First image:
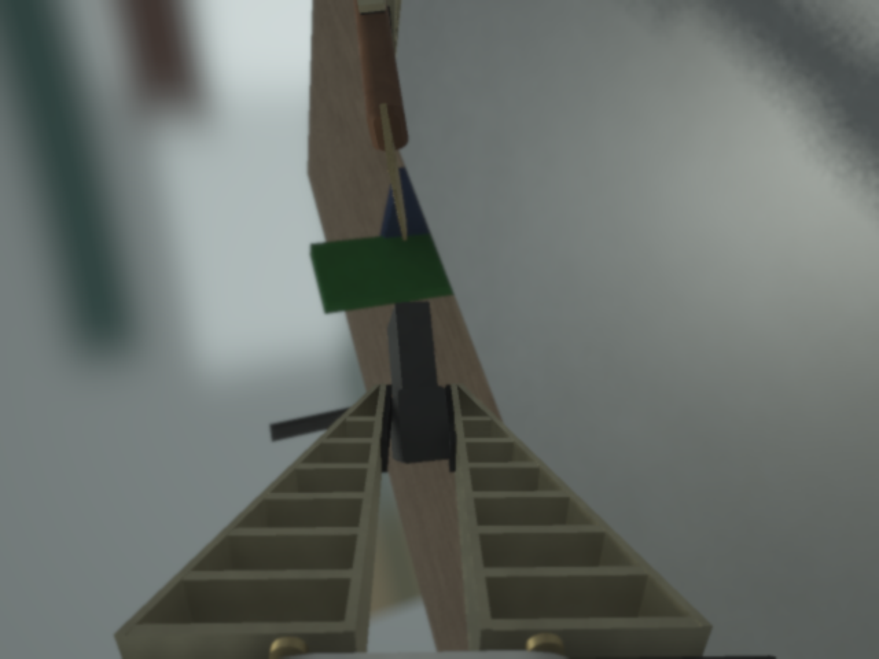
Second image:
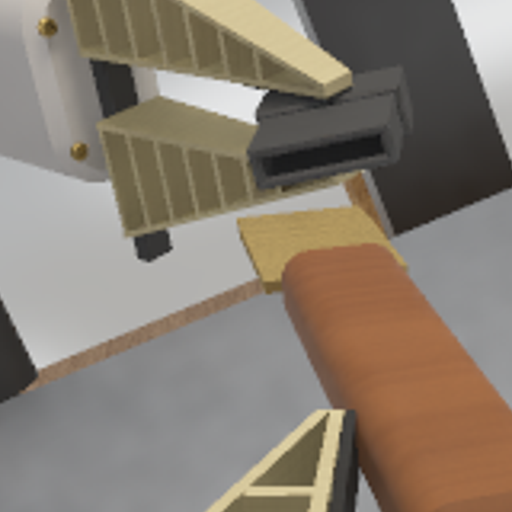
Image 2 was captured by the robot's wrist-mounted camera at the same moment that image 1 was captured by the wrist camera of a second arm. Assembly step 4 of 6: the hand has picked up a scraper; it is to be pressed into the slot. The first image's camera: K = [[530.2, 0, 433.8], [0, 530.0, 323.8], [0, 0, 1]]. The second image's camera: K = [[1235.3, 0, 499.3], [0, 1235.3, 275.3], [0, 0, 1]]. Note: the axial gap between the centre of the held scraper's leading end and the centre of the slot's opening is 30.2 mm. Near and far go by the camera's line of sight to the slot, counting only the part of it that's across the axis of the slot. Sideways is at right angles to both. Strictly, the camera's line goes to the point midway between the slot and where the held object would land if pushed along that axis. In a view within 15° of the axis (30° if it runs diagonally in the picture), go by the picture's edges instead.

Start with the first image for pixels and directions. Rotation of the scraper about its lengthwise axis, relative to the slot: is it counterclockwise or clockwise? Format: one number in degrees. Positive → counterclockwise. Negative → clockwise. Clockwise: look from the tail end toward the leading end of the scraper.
-11.6

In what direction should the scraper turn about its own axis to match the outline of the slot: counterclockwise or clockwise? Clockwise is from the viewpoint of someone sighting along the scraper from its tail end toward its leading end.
Counterclockwise
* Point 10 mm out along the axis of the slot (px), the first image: [403, 282]
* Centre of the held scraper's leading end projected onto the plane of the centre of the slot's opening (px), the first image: [409, 313]

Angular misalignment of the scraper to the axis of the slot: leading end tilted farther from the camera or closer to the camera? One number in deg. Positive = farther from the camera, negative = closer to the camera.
-17.4

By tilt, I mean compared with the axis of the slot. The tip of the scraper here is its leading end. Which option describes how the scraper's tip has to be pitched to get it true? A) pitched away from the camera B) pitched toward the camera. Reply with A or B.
A
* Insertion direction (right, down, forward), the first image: [0.10, 0.97, -0.21]
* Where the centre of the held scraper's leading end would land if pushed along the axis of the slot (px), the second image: [314, 162]
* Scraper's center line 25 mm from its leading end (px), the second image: [323, 256]
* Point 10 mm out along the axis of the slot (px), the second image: [317, 173]
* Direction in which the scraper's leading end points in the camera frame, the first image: [0.14, 0.86, -0.49]
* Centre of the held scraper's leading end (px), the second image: [297, 214]
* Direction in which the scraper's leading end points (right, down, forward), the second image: [-0.32, -0.34, 0.88]
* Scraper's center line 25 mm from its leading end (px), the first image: [392, 157]
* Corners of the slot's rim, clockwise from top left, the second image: [259, 159], [380, 135], [385, 155], [265, 179]

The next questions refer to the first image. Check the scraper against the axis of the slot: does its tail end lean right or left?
Left

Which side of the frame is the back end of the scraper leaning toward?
Left
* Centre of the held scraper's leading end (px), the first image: [400, 216]
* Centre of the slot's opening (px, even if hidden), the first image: [406, 315]
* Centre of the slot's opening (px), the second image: [322, 157]

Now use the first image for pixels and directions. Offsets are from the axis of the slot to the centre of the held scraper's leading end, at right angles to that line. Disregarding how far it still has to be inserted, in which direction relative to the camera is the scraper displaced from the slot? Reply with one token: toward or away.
toward

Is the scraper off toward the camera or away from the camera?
toward the camera

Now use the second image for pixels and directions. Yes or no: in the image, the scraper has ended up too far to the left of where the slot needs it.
Yes
